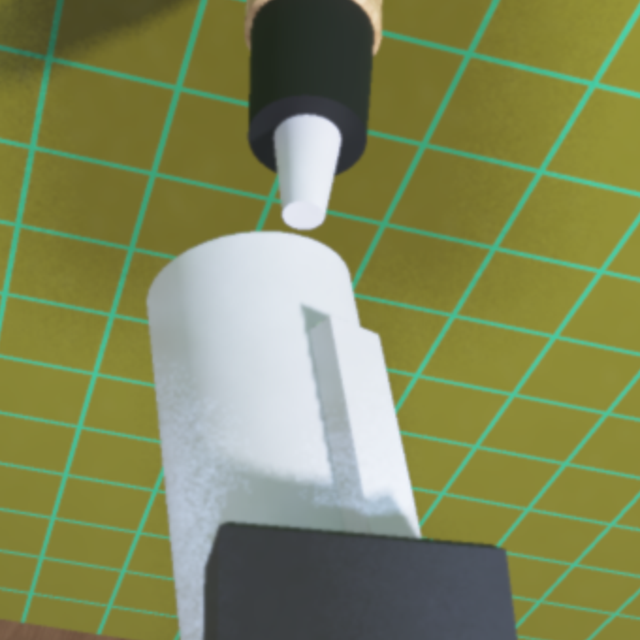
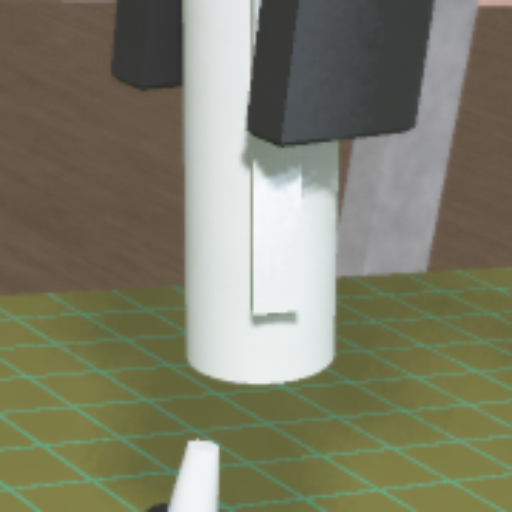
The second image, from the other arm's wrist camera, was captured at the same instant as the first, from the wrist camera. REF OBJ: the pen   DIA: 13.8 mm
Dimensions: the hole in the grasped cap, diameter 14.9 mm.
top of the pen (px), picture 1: (303, 215)
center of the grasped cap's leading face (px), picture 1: (248, 293)
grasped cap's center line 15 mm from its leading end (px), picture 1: (269, 433)
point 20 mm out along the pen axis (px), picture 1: (295, 379)
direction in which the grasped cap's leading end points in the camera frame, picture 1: [-0.14, -0.81, 0.57]
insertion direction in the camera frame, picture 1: [0.04, -0.79, 0.61]
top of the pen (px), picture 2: (203, 445)
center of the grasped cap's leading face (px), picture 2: (259, 355)
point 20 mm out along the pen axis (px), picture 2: (227, 298)
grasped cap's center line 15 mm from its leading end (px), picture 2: (260, 245)
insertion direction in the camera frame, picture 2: [-0.11, 0.92, 0.38]
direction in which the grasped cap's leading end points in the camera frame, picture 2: [0.05, 0.89, 0.46]
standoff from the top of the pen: 12.7 mm
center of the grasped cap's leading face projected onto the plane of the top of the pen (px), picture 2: (244, 447)
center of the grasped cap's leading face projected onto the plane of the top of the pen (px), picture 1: (256, 192)
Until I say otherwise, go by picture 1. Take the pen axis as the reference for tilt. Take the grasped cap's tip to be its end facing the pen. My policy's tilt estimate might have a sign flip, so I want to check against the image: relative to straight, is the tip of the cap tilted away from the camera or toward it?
The tip is tilted toward the camera.
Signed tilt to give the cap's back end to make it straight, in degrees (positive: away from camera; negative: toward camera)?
-2°
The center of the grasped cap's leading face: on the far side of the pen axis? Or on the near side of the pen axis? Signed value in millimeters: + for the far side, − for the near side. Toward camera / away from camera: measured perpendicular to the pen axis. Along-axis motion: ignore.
-2.9
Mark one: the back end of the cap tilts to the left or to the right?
right
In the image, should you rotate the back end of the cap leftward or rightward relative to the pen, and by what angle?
Leftward, 10°
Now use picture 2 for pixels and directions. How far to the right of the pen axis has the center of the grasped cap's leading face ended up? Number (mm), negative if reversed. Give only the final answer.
5.2
